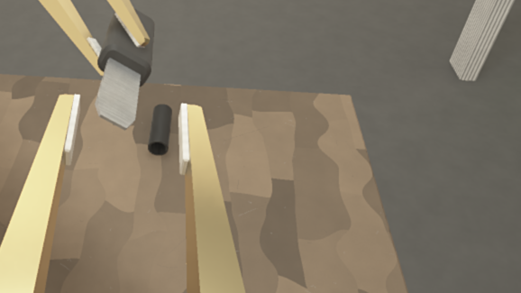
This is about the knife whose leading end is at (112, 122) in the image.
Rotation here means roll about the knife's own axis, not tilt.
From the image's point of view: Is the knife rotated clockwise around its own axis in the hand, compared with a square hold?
no
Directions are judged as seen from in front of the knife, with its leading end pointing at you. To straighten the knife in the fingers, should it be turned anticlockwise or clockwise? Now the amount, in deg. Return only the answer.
17° clockwise
